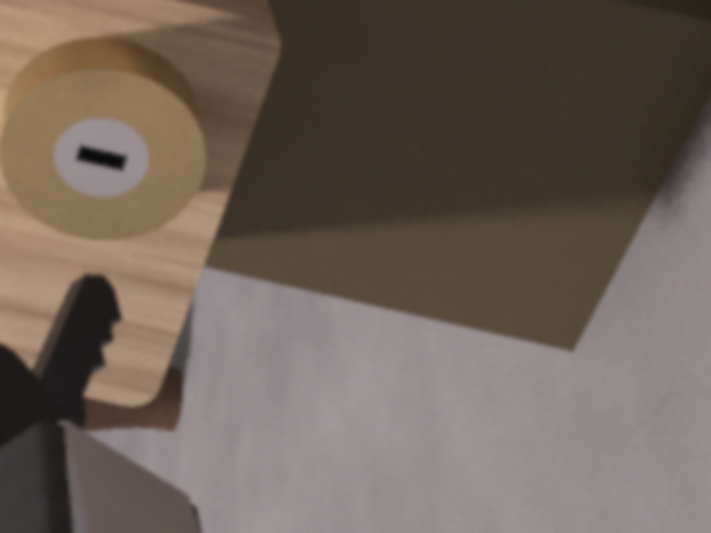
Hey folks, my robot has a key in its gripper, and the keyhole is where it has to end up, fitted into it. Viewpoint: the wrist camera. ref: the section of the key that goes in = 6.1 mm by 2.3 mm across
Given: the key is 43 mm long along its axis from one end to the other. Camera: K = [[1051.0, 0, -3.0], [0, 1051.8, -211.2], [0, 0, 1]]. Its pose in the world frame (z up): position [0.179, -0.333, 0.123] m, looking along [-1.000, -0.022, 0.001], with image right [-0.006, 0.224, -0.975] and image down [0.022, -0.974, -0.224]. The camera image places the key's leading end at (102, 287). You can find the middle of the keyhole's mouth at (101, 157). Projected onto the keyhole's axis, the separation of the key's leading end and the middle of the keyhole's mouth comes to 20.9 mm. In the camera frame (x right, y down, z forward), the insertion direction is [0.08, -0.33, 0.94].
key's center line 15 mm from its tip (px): (69, 369)
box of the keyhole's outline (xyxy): [75, 144, 128, 171]
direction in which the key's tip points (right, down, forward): [0.30, -0.08, 0.95]
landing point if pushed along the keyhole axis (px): (99, 161)
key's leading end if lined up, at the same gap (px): (104, 282)
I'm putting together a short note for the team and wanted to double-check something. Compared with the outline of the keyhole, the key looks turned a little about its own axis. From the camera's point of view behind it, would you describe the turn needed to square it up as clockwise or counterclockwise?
Counterclockwise
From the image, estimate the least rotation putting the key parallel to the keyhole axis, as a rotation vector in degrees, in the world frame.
[5, 15, -11]
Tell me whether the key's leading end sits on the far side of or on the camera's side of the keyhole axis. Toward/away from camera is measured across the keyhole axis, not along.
far side
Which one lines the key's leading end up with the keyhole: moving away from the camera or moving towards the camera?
towards
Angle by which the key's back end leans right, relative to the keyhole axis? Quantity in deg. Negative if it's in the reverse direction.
-13
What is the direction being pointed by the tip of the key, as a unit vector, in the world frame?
[-0.95, 0.12, -0.28]
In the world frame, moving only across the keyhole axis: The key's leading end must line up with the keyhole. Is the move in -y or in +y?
+y
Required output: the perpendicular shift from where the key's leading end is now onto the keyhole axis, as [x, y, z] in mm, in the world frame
[0.2, 0.6, -0.1]
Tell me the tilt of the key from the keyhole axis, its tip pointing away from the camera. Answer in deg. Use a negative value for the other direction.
15
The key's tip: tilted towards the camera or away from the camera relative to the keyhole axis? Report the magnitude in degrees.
15° away
